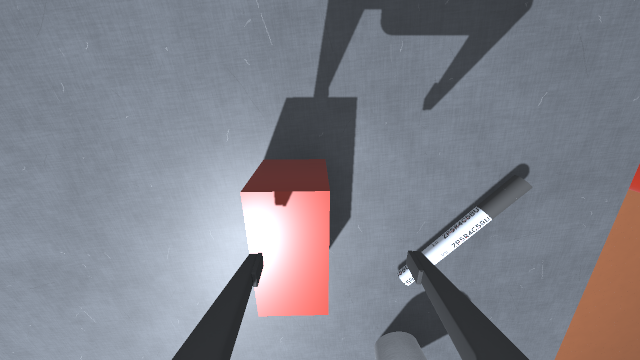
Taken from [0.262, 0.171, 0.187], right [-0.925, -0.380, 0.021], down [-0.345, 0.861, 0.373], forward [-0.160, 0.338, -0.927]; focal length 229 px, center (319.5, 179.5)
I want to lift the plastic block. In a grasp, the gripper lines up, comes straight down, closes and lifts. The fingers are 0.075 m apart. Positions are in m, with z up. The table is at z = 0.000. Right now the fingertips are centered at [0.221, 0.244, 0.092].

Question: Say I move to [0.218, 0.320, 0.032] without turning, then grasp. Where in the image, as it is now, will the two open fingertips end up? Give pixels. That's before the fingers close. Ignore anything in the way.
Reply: [255, 277] and [340, 276]

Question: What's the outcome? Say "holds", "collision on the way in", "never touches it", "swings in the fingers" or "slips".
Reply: holds
